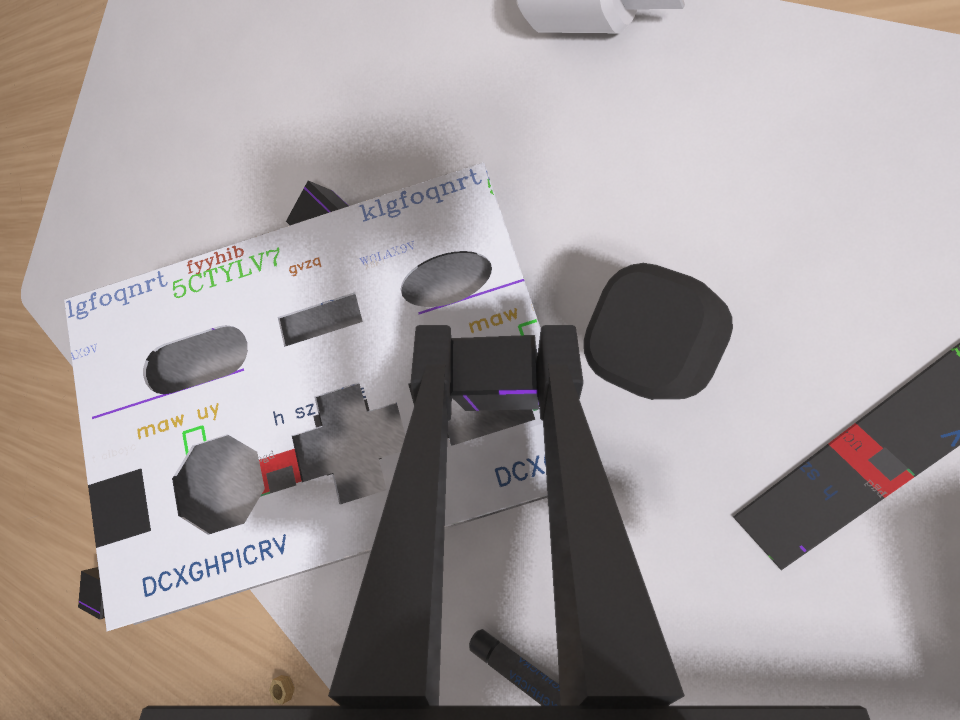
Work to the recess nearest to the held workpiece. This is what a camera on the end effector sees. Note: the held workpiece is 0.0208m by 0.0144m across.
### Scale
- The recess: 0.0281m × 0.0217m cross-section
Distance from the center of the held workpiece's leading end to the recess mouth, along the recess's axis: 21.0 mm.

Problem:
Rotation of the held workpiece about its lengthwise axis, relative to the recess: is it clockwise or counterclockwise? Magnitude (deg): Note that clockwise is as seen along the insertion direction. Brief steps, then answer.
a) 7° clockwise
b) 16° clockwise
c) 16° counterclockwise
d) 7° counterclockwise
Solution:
Across its leading end, its midline runs from (469, 386) to (535, 384)
Matched to the recess, that would run from (470, 395) to (533, 375)
So it's rolled about 16° clockwise
Answer: b
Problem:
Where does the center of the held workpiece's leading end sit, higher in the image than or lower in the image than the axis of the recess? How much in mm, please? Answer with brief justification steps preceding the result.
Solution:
Leading end at (502, 385), recess at (483, 400)
Gap along the axis ≈ 21.0 mm
Pushed straight in, it lands at (506, 396)
Its miss has a component of 2.9 px up in the image
Scale that way ≈ 3.11 px/mm
Offset = 2.9 / 3.11 = 0.9 mm
Answer: higher, 0.9 mm
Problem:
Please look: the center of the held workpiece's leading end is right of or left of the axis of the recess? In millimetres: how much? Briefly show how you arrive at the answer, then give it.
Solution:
Leading end at (502, 385), recess at (483, 400)
Gap along the axis ≈ 21.0 mm
Pushed straight in, it lands at (506, 396)
Its miss has a component of 22.9 px right
Scale that way ≈ 3.13 px/mm
Offset = 22.9 / 3.13 = 7.3 mm
Answer: right, 7.3 mm
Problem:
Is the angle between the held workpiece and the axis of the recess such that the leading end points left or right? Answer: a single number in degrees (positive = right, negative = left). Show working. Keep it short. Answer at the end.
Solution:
Leading end at (502, 385)
20 mm back along its center line: (494, 370)
If it were straight, that would be at (497, 371)
The difference has a component of 2.4 px left
At about 4.0 px/mm, that's 2.4 / 4.0 = 0.6 mm
Its rear end leans asin(0.6 / 20) = 2° that way, so its leading end points right
Answer: 2
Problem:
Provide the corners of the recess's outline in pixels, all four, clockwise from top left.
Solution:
(432, 381), (514, 355), (535, 419), (450, 445)
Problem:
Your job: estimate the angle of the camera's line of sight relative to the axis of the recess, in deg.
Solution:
10°
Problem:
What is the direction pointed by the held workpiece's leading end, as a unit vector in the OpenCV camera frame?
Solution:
[0.13, 0.24, 0.96]
